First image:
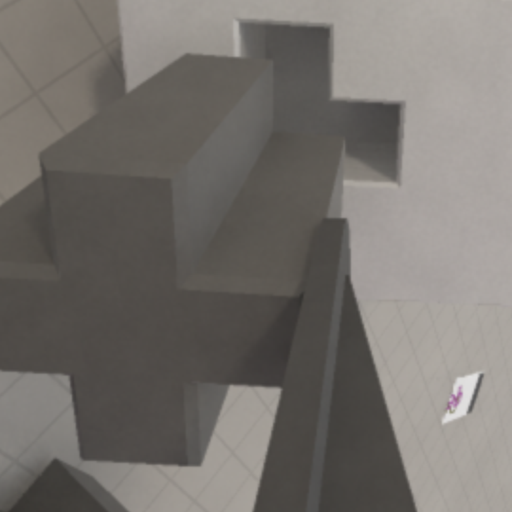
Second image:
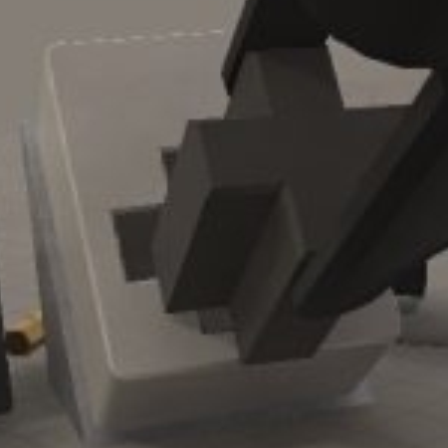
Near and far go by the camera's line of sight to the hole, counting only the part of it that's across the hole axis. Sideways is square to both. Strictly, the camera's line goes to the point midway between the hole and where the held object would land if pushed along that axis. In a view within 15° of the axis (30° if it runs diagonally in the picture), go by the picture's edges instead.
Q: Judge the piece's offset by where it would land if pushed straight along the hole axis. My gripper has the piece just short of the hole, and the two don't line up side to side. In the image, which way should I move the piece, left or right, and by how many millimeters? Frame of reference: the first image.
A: Right, 5.7 mm

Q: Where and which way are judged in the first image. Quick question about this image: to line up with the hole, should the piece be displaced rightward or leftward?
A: It should be displaced rightward.

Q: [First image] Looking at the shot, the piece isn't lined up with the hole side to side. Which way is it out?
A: Left

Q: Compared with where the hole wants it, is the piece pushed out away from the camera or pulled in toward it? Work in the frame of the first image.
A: Pushed out

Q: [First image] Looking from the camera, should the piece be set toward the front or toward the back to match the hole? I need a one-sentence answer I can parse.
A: It should be set toward the front.

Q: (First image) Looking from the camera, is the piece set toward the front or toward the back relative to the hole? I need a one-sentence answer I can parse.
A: It is set toward the back.

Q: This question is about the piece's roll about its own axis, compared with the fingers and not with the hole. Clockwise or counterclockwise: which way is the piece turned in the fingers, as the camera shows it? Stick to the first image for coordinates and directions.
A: clockwise

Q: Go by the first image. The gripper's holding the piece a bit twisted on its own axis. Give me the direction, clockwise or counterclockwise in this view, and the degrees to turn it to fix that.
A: Counterclockwise, 4°
